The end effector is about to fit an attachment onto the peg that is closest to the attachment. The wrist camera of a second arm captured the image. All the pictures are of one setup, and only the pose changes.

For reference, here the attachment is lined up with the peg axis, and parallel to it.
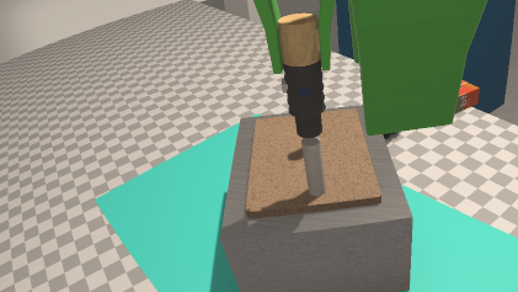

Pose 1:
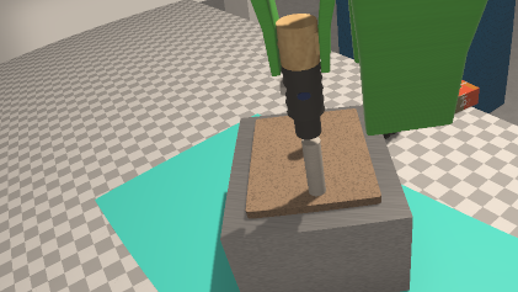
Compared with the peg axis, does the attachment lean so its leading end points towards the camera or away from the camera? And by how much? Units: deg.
5.0° away
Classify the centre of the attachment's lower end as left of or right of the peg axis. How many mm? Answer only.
1 mm left
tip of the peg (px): [310, 140]
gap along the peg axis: 9 mm

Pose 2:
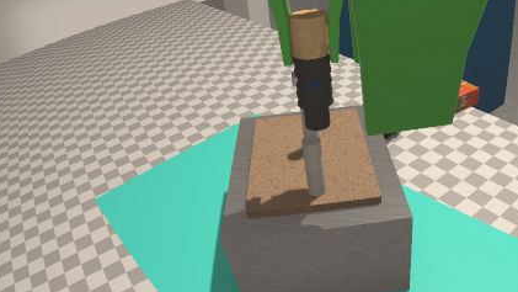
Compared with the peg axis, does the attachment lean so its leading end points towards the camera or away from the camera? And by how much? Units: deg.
2.1° towards
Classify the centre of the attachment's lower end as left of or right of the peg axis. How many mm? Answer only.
6 mm right
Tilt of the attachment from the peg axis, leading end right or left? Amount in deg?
0.1° left
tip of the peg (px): [310, 140]
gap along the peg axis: 6 mm

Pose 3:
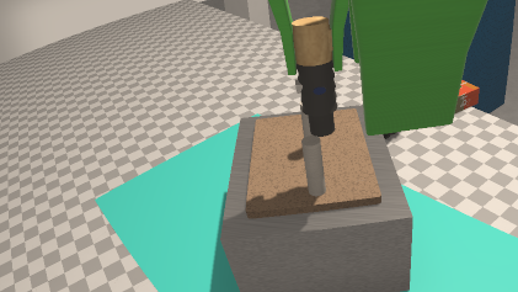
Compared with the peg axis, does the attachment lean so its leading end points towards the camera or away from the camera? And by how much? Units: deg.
3.4° towards
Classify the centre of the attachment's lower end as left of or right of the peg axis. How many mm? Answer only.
9 mm right
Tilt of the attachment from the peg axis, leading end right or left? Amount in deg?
1.1° right
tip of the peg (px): [310, 140]
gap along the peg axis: 1 mm
